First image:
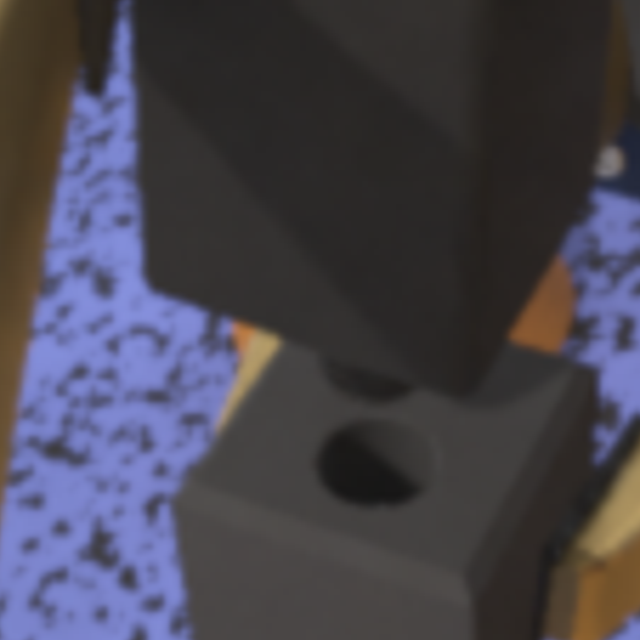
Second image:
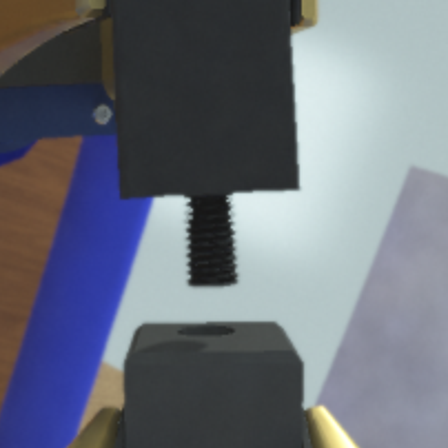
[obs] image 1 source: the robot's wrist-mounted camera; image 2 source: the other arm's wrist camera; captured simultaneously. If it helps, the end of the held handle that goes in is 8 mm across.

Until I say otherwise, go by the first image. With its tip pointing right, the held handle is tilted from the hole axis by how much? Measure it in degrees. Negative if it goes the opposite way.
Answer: -3
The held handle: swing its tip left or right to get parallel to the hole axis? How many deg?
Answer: 3 deg right
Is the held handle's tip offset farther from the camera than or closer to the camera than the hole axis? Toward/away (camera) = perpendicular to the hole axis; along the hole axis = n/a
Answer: Farther
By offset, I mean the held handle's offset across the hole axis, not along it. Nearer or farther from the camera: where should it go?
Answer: nearer
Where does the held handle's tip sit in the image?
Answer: (373, 367)
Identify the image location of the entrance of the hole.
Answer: (378, 460)
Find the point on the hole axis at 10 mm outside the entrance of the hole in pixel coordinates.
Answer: (373, 369)
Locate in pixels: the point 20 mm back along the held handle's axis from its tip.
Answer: (377, 163)
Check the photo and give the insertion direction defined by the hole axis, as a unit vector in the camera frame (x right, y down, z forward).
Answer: [0.02, 0.82, 0.57]
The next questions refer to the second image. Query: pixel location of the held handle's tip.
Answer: (212, 283)
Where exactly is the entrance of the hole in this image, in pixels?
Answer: (205, 330)
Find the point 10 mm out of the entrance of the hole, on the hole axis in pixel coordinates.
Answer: (205, 266)
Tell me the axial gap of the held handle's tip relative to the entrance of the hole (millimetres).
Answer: 7.6
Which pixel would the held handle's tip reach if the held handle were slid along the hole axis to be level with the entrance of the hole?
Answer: (213, 333)
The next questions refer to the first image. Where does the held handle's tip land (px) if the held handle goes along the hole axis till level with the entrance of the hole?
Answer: (376, 436)
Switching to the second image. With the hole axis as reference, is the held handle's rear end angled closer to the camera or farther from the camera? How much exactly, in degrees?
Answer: 1 deg closer
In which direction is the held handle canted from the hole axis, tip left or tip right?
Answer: Right
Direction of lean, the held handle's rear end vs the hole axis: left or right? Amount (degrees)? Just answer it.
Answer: 2 deg left
